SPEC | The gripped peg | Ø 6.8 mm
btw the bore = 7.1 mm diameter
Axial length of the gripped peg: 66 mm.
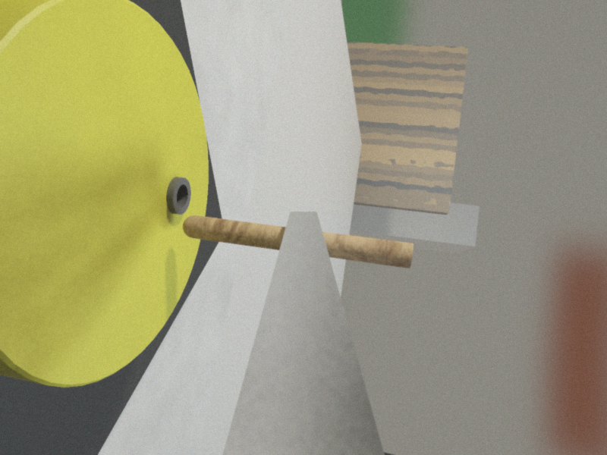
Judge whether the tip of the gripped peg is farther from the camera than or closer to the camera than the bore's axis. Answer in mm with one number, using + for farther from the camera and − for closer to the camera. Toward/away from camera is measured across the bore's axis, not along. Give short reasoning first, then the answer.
Tip at [184, 225], bore at [182, 196]
Gap along the axis ≈ 2.5 mm
Pushed straight in, it lands at [176, 224]
Its miss has a component of 2.4 px closer to the camera
Scale that way ≈ 1.59 px/mm
Offset = 2.4 / 1.59 = 1.5 mm
Answer: -1.5
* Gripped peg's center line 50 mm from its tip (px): [352, 248]
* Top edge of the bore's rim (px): [183, 184]
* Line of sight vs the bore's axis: 63°
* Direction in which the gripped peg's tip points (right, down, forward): [-0.97, -0.12, 0.19]
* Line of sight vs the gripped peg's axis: 64°
